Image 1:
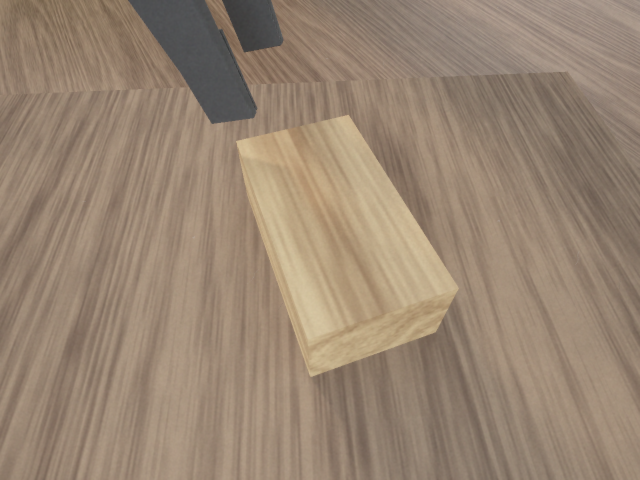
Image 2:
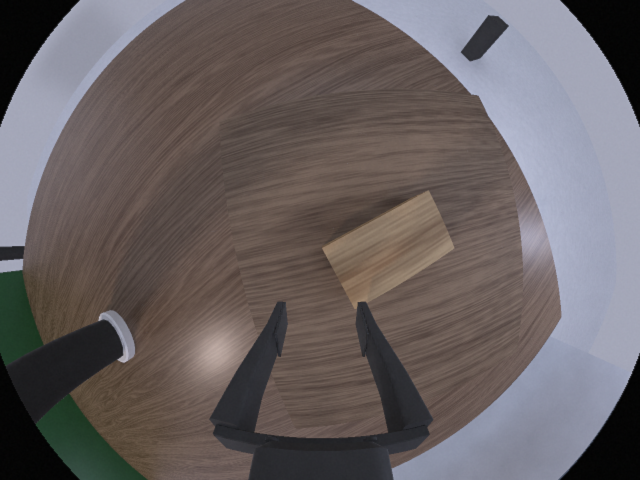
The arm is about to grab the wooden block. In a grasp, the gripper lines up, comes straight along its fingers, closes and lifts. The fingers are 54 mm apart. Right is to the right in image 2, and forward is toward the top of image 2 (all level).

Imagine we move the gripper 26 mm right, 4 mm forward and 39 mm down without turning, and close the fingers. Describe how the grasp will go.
A finger hits the wooden block on the way in.
